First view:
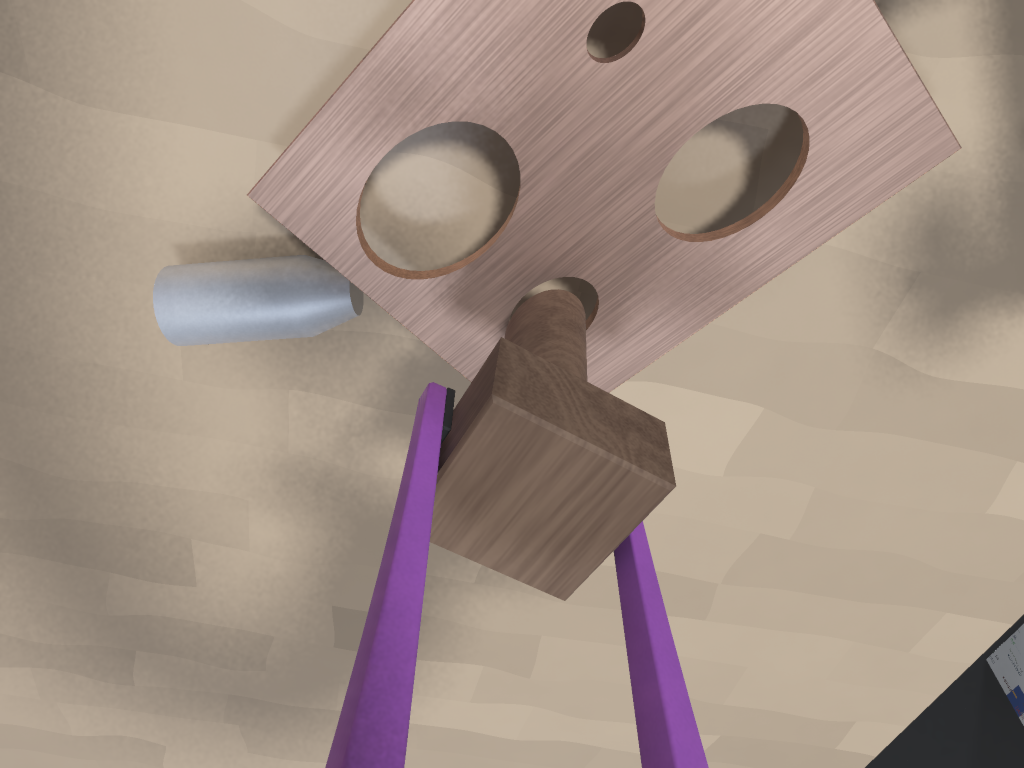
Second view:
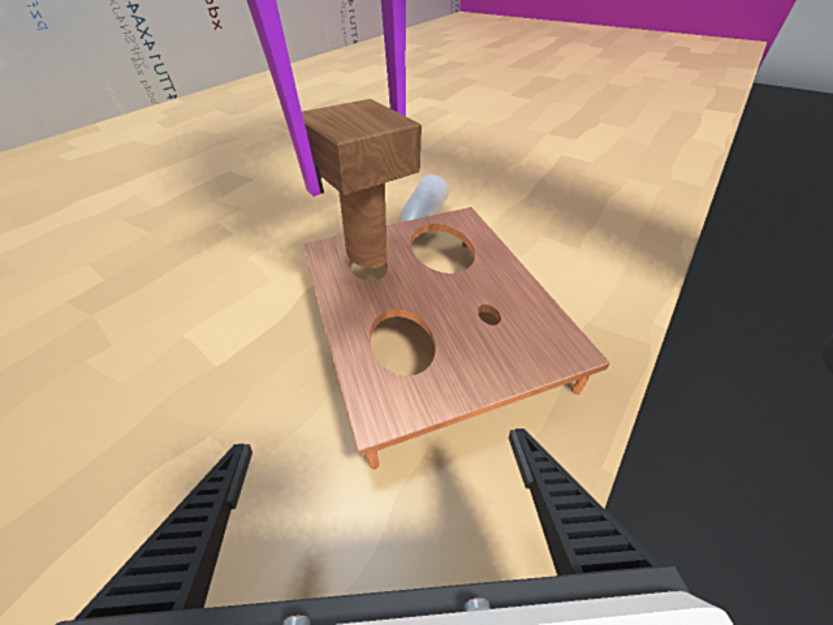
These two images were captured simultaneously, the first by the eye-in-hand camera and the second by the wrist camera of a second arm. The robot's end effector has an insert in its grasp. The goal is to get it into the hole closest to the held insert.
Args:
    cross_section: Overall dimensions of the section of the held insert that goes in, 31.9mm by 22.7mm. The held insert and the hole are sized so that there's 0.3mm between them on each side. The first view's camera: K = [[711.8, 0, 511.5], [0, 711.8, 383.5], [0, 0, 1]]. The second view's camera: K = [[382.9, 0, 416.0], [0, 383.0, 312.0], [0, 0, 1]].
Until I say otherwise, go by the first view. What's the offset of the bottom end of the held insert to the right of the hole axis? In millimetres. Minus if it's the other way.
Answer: -2.8
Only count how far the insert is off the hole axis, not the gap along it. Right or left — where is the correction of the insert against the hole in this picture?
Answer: Right
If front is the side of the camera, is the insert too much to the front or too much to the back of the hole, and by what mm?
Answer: Too much to the back, 2.2 mm.
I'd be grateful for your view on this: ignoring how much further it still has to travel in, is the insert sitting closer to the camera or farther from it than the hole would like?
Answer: farther
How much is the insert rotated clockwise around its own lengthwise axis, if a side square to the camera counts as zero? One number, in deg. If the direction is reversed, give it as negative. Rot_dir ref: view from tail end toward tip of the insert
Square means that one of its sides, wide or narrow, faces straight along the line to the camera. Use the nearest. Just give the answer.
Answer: +27
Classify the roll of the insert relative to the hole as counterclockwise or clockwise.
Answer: Counterclockwise
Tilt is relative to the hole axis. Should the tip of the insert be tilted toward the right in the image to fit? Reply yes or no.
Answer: no
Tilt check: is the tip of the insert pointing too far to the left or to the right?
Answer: right
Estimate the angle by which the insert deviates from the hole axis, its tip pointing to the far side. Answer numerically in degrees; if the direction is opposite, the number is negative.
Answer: +2
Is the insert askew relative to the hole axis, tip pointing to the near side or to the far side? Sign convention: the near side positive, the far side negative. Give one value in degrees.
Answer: -2
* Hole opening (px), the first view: (552, 316)
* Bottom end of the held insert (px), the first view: (544, 332)
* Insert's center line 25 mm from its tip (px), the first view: (541, 376)
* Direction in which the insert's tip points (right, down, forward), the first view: [0.07, -0.56, 0.83]
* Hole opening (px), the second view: (368, 264)
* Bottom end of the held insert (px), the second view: (366, 253)
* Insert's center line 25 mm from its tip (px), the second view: (363, 218)
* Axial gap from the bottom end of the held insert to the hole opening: 5.9 mm
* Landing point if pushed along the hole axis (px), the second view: (367, 261)
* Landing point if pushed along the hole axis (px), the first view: (544, 322)
